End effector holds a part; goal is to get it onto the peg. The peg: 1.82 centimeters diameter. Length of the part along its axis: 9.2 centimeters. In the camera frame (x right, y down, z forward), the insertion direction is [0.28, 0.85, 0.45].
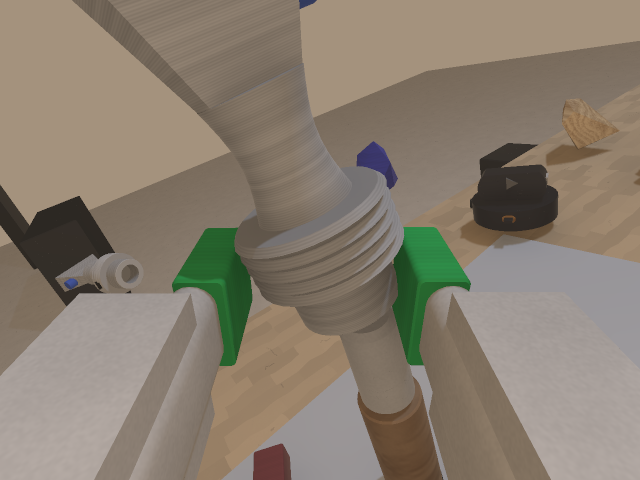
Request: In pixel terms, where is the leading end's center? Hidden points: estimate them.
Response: (349, 297)

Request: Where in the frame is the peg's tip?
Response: (365, 316)

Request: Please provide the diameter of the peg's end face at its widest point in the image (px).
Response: 48

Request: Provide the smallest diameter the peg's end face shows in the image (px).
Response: 31

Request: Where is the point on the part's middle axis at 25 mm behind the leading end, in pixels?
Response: (314, 224)

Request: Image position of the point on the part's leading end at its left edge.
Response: (302, 316)

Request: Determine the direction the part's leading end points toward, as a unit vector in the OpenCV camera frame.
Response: [0.39, 0.81, 0.43]

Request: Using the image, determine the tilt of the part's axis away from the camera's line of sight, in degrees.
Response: 55

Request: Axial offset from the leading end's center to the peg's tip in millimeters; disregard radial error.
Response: 8.0 mm

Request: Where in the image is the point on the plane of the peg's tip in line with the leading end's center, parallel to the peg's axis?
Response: (356, 318)

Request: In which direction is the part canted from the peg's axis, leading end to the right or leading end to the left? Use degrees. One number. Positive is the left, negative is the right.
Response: -7

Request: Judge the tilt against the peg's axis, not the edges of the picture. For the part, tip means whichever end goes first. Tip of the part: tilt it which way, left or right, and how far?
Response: 7° to the left
